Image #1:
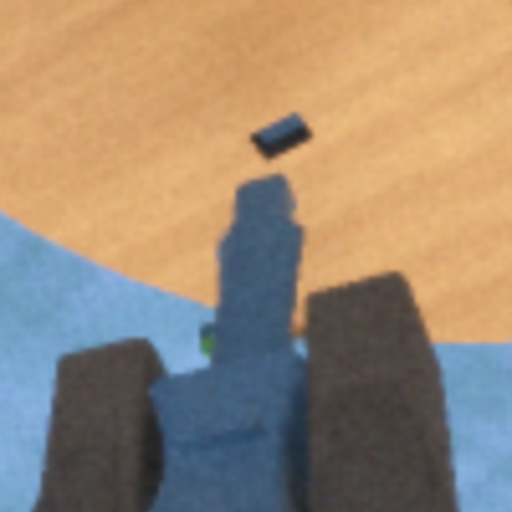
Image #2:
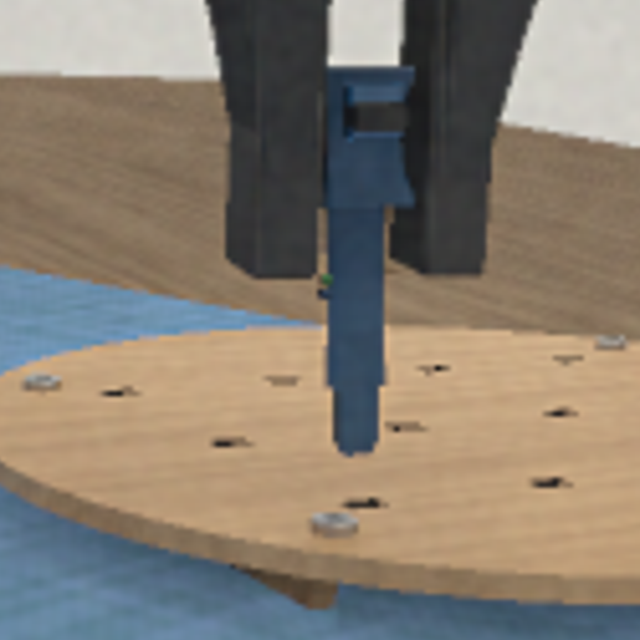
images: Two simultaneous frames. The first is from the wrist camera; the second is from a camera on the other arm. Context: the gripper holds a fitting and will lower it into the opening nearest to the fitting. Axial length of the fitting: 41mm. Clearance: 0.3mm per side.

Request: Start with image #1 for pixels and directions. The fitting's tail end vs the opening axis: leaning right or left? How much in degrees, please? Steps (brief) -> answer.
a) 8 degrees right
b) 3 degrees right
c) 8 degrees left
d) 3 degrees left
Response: Tip at (267, 184)
30 mm back along its center line: (243, 445)
If it were straight, that would be at (267, 451)
The difference has a component of 24.1 px left
At about 15.28 px/mm, that's 24.1 / 15.28 = 1.6 mm
Its tail end leans asin(1.6 / 30) = 3° that way, so its tip points right
Answer: d
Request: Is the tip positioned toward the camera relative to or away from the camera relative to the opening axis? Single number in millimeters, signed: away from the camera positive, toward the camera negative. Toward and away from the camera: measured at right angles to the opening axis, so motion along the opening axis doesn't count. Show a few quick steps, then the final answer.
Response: Image #1: tip at (267, 184), opening at (281, 137)
Image #2: tip at (355, 453), opening at (363, 503)
Let g be the gap along the axis, d the offset away from image #1's camera, and s the offset to the right in image #1
s ≈ -1.2 mm
In image #1 it looks 3.8 mm out along the axis: 0.56 g + 0.83 d + 0.01 s = 3.8
In image #2 it looks 5.3 mm out along the axis: 0.97 g - 0.26 d + 0.01 s = 5.3
Solving: g = 5.7 mm, d = 0.8 mm
Answer: 0.8
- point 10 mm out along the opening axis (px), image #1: (282, 208)
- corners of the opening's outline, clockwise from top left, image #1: (246, 136), (296, 111), (315, 137), (266, 162)
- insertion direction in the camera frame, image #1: [-0.02, -0.52, 0.86]
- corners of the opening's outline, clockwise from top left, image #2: (336, 502), (375, 498), (390, 505), (352, 509)
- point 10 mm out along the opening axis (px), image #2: (368, 413)
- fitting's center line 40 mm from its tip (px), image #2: (354, 80)
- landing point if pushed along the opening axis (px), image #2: (352, 505)
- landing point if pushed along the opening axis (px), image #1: (267, 144)
